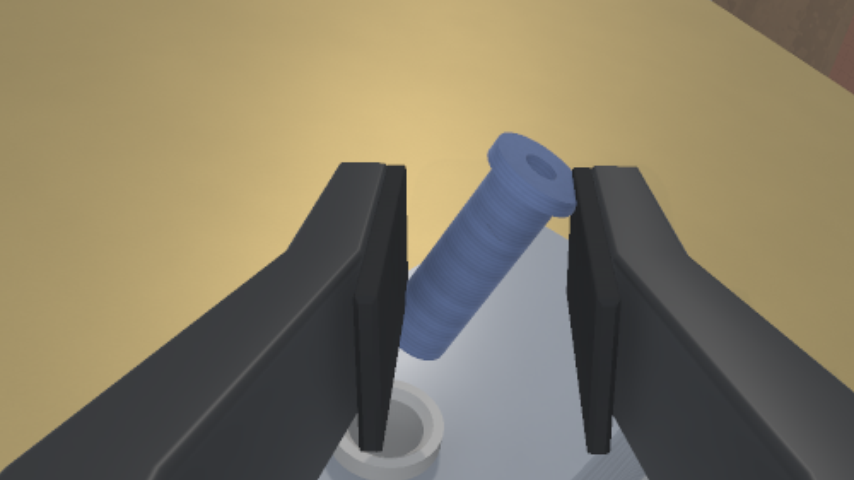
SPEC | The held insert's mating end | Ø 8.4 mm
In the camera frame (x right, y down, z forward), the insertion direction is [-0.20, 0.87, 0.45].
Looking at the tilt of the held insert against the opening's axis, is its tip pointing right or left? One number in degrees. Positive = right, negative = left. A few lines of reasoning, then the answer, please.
Tip at (414, 332)
20 mm back along its center line: (510, 207)
If it were straight, that would be at (444, 189)
The difference has a component of 68.7 px right
At about 9.26 px/mm, that's 68.7 / 9.26 = 7.4 mm
Its upper end leans asin(7.4 / 20) = 22° that way, so its tip points left
Final answer: -22

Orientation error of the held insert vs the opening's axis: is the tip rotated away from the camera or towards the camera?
Towards

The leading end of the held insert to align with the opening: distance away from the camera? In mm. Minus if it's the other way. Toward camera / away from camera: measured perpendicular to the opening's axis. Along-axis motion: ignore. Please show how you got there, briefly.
Tip at (414, 332), opening at (387, 420)
Gap along the axis ≈ 9.6 mm
Pushed straight in, it lands at (401, 392)
Its miss has a component of 30.1 px away from the camera
Scale that way ≈ 6.37 px/mm
Offset = 30.1 / 6.37 = 4.7 mm
Final answer: -4.7
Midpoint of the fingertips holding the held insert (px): (488, 229)
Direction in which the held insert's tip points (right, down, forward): [-0.56, 0.76, 0.33]
